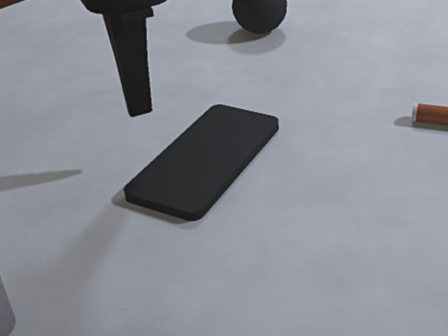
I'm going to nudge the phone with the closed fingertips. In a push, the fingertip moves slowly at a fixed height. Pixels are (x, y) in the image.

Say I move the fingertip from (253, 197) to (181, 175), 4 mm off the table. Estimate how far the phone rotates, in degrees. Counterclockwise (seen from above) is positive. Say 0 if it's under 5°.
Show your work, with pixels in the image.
In the image, it goes mostly left.
The center of mass is at (207, 155).
The push's line passes below the center of mass.
Pushing left, below the center of mass, turns it clockwise.
Answer: -28
